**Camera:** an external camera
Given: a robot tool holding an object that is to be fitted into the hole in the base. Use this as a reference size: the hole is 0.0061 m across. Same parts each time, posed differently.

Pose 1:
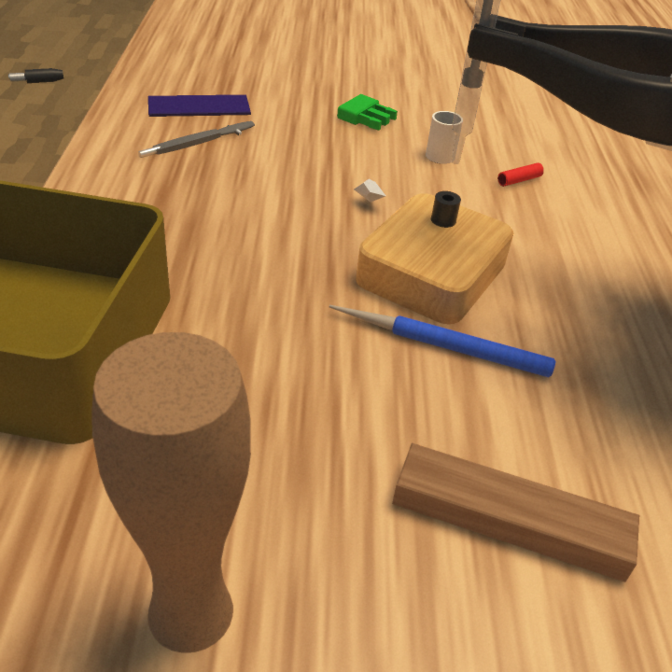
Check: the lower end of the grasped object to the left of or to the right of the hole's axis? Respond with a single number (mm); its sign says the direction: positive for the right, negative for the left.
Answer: 0.0

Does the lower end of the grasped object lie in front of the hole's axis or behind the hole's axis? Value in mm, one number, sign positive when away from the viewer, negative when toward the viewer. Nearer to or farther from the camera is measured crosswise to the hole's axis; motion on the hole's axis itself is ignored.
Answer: 0.0

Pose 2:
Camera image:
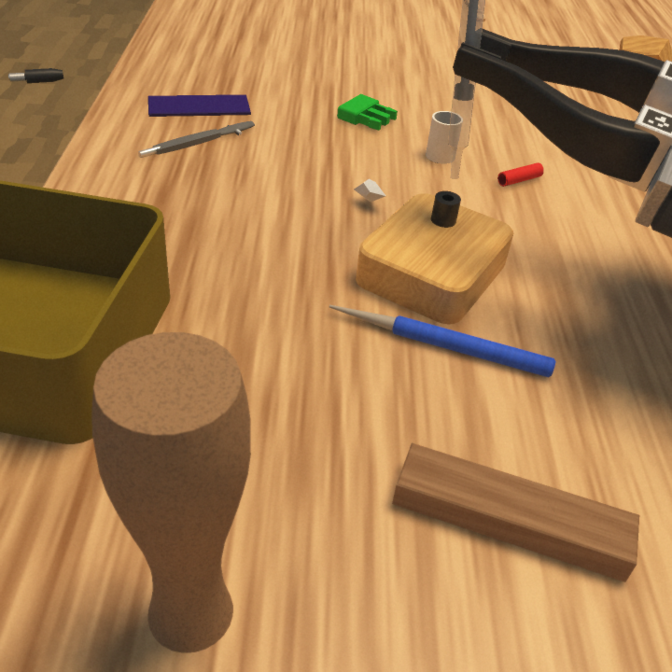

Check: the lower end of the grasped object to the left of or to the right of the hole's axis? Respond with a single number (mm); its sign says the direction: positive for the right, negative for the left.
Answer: +1.1

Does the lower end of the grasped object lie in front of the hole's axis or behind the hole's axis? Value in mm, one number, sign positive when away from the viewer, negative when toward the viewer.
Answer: +3.7

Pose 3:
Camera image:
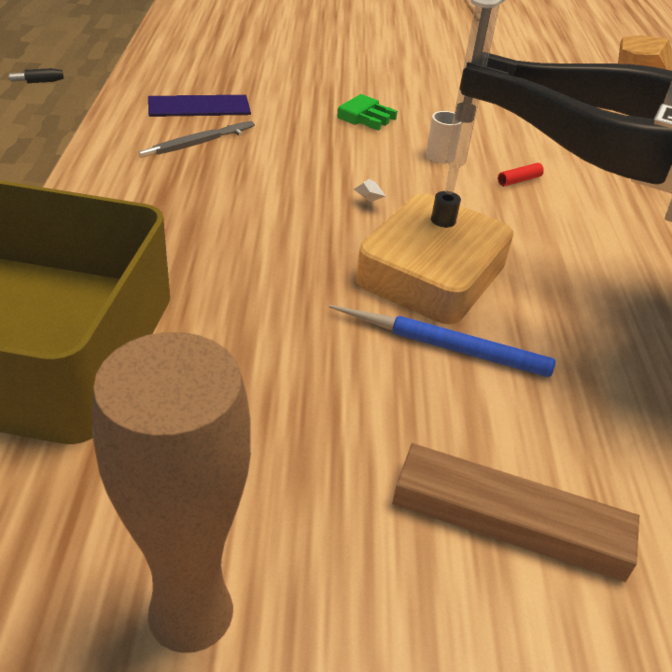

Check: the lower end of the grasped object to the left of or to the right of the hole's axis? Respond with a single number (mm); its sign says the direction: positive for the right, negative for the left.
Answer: 0.0

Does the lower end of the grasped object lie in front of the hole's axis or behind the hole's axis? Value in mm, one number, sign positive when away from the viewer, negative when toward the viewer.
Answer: -0.1

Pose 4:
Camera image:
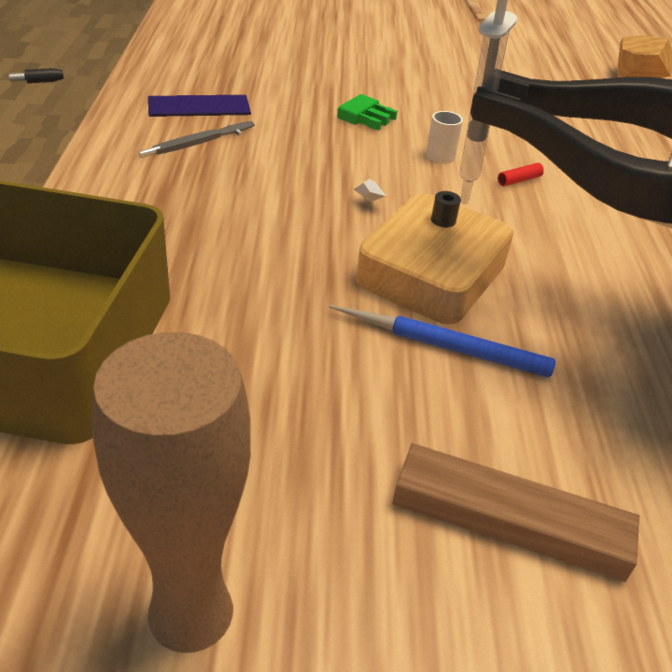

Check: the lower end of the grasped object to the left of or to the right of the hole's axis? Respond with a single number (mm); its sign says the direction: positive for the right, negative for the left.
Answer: +8.6

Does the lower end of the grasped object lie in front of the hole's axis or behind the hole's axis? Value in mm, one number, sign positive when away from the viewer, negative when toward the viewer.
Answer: -5.6

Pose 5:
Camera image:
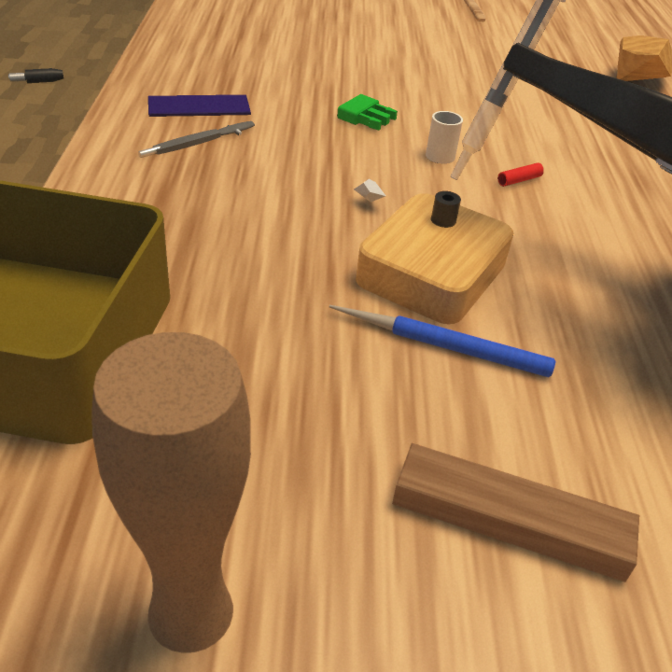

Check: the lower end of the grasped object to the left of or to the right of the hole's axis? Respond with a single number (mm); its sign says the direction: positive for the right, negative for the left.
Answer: +0.8

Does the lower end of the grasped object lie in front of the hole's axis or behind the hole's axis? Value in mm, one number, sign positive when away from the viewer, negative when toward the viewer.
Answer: +2.2

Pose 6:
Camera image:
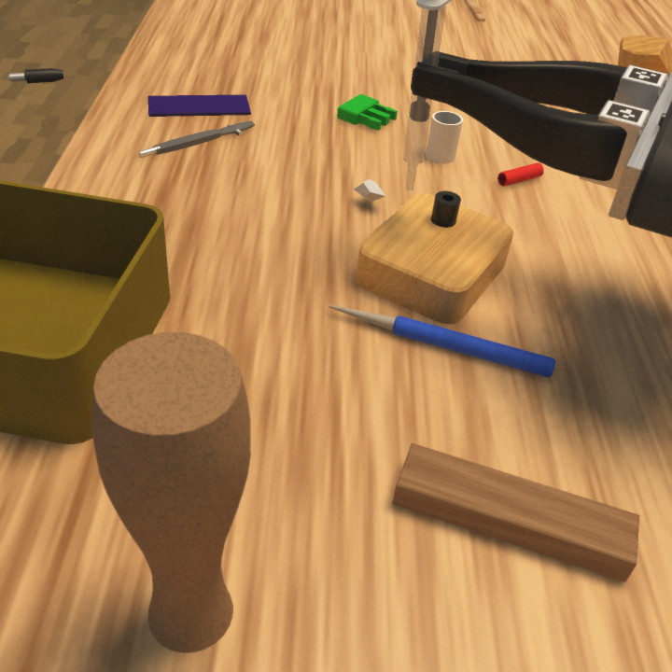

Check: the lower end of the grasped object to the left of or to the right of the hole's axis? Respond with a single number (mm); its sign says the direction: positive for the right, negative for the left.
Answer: -20.2

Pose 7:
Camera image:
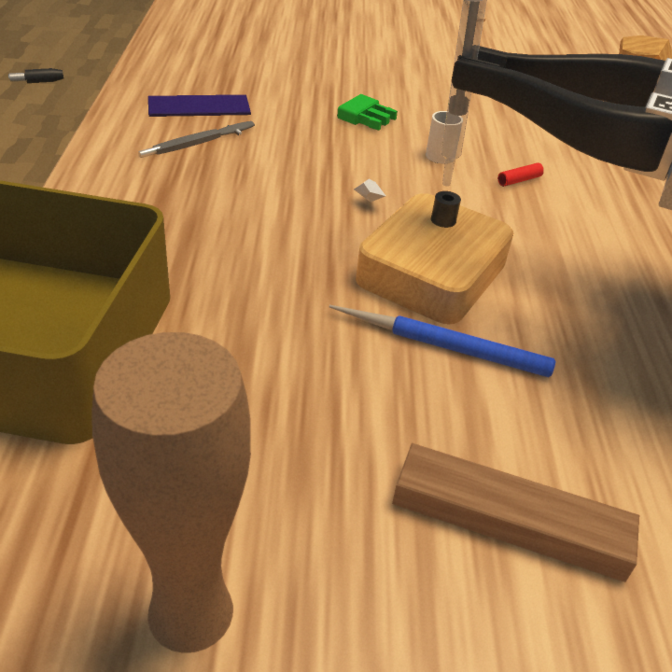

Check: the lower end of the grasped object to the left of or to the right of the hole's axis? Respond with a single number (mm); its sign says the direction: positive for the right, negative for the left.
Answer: -2.2

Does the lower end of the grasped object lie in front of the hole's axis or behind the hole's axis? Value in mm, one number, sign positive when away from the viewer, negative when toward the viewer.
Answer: +4.7

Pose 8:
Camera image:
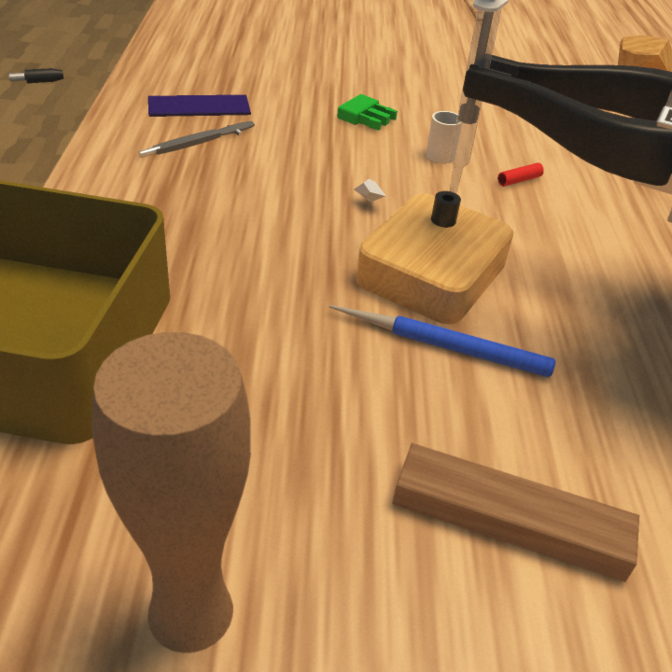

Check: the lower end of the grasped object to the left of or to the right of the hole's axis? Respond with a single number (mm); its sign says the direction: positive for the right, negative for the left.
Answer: +2.0

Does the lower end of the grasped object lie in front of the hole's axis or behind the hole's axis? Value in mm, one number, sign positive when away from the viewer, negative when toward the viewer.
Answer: +3.1
